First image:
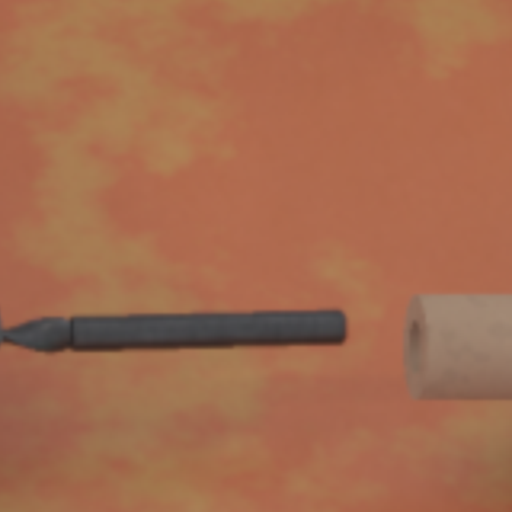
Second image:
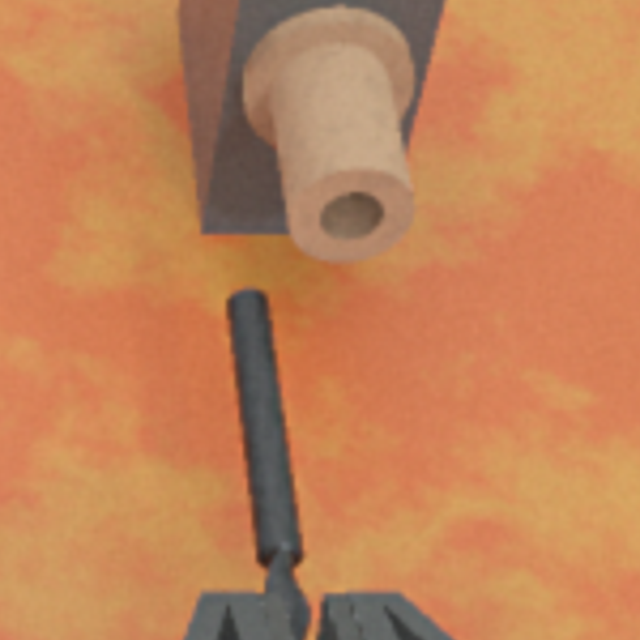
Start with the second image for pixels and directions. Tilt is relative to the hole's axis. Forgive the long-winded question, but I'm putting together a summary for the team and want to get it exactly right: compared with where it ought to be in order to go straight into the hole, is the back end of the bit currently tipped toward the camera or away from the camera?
Away
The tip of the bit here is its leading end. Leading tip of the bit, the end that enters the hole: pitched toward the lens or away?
Toward the lens
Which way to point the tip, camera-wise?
Away from the camera.
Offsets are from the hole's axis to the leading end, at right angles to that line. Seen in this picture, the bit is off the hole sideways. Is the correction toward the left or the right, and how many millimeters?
Toward the right, 8.5 mm
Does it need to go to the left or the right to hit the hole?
right
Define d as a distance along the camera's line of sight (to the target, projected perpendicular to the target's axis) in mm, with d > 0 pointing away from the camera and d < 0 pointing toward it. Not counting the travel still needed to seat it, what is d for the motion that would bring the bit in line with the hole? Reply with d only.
-2.3
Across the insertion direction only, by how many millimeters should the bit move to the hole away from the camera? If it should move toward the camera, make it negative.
-2.3 mm
